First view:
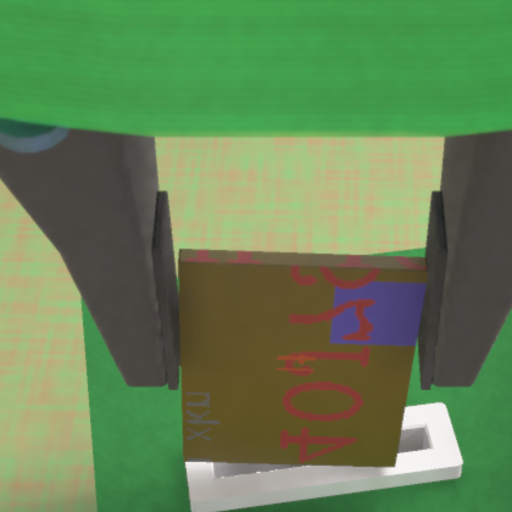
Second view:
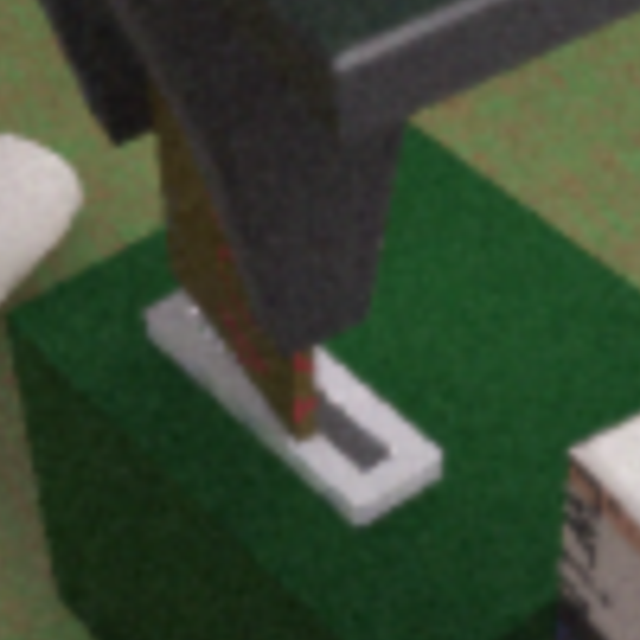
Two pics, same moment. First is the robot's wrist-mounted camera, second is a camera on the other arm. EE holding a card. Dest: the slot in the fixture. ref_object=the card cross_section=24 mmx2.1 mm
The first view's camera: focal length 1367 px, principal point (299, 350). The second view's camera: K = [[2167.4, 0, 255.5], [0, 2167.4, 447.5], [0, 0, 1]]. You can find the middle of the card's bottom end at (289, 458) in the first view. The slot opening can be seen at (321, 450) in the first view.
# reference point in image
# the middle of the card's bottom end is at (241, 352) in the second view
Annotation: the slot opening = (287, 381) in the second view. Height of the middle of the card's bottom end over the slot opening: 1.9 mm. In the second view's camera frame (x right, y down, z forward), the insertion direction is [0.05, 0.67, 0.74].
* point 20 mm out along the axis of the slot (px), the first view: (321, 332)
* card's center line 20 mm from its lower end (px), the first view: (297, 341)
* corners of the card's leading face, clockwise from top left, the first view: (184, 447), (394, 454), (395, 468), (183, 462)
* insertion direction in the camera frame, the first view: [0.01, 0.68, 0.74]
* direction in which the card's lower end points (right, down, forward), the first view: [-0.05, 0.66, 0.75]
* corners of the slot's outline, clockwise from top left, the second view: (188, 315), (217, 298), (393, 452), (363, 470)
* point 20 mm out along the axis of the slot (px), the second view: (278, 213)
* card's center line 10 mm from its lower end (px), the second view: (236, 275)
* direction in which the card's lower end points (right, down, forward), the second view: [0.04, 0.63, 0.78]
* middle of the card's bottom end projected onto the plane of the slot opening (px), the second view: (242, 367)
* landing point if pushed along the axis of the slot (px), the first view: (289, 468)
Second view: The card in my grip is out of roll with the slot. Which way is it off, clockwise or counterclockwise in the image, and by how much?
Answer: Clockwise, by 9°.
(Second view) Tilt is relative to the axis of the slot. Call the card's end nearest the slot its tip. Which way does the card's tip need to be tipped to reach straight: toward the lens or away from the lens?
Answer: Toward the lens, by 4°.
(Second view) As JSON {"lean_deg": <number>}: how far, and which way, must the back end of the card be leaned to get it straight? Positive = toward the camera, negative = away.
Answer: {"lean_deg": -4}
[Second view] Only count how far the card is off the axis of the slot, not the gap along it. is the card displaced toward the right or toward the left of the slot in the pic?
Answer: toward the left
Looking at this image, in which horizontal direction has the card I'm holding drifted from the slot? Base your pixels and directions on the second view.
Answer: To the left.
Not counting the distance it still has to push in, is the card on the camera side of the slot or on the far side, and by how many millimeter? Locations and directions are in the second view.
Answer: On the far side, 2.2 mm.
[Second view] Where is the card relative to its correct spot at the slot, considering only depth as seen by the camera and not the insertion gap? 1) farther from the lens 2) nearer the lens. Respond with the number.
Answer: 1
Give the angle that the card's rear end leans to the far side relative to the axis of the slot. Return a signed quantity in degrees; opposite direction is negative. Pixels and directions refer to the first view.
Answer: -1
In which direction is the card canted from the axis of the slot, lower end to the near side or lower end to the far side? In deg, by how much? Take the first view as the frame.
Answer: far side, 1°
